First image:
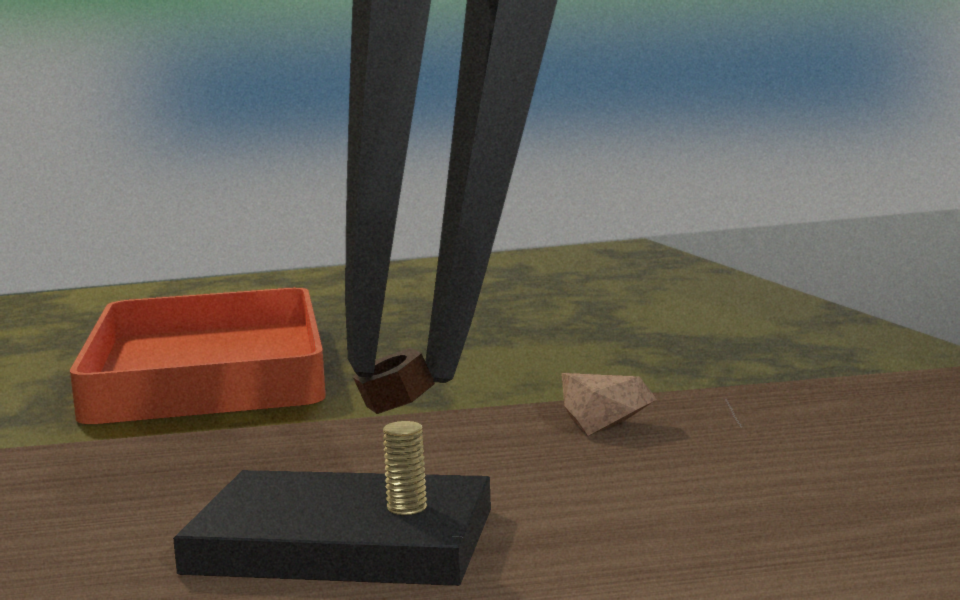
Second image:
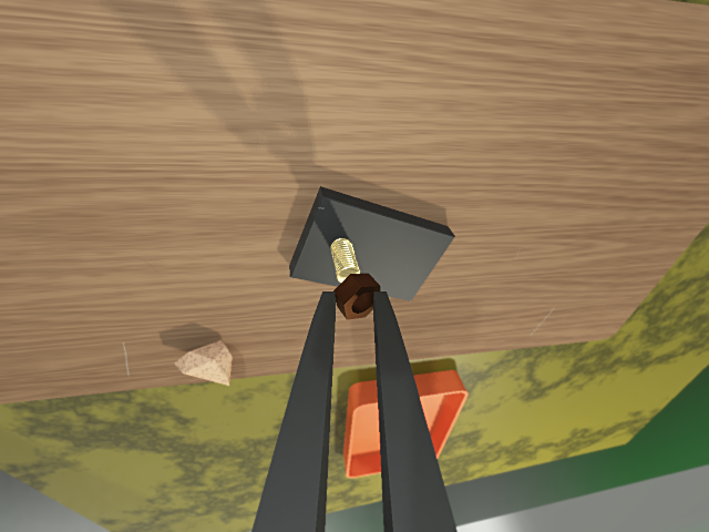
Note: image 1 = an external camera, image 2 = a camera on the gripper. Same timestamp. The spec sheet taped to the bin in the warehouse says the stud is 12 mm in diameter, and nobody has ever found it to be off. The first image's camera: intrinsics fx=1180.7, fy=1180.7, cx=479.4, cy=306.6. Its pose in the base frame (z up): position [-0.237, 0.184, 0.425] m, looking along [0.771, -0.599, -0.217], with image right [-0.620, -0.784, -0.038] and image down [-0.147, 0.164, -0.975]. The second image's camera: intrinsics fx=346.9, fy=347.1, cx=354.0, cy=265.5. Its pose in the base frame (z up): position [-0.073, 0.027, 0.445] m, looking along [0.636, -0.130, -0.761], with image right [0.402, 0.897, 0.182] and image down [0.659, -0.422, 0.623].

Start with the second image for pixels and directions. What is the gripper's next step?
Tilt the gripped hex nut's rear end 19.2 deg to the left and 6.2 deg toward the viewer, pivoting on its leading end. Then guide it straight on.
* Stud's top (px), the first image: (402, 426)
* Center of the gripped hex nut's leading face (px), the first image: (400, 395)
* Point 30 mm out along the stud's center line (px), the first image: (397, 327)
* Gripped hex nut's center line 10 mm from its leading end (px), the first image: (387, 365)
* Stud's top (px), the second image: (348, 276)
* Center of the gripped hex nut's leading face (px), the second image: (352, 289)
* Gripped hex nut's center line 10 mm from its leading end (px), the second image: (363, 302)
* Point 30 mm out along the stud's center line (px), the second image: (360, 321)
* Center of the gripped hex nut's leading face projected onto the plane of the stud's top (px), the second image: (348, 276)
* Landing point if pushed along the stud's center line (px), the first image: (402, 426)
